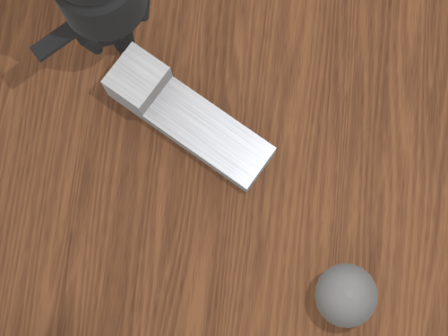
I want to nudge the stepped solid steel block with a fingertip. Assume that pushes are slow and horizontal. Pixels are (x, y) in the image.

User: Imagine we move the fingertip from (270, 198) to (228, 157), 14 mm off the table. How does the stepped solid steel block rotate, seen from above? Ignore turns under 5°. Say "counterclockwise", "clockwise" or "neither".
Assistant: neither
